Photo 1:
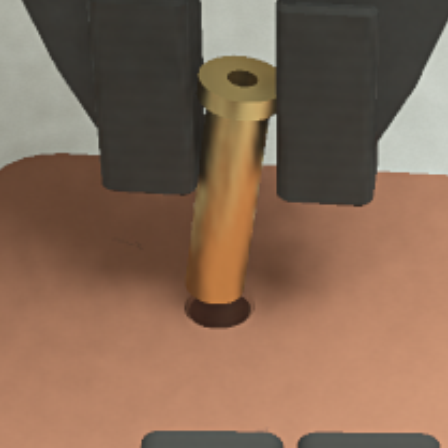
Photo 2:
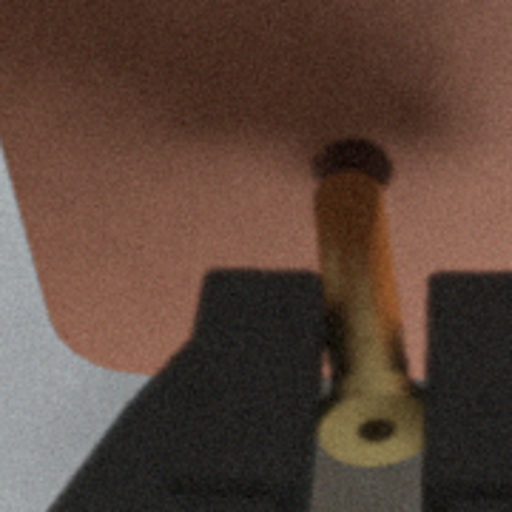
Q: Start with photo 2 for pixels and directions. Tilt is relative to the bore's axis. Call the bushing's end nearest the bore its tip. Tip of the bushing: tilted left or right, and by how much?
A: Left by 8.2°
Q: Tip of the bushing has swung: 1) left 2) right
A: 1
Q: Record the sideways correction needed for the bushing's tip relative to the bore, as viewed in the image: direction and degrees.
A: Right, 8.2°
